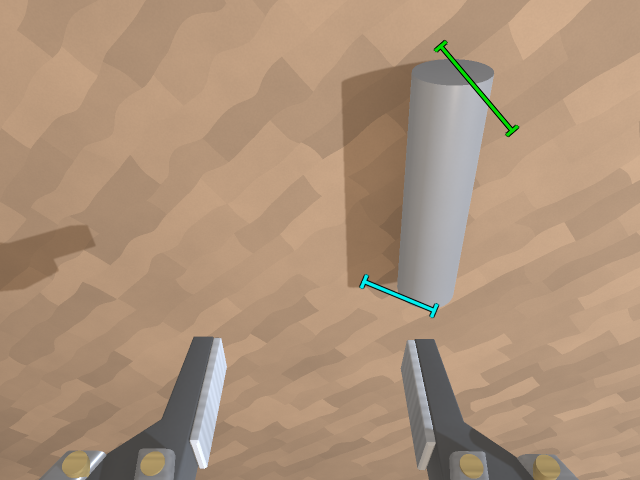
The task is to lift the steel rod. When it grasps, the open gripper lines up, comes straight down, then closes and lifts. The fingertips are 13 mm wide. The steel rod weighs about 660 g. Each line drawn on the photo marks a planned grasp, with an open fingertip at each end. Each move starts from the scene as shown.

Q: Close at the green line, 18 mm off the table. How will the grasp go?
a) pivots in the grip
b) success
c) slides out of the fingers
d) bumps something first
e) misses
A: c

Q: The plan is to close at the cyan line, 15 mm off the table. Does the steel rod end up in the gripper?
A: No.
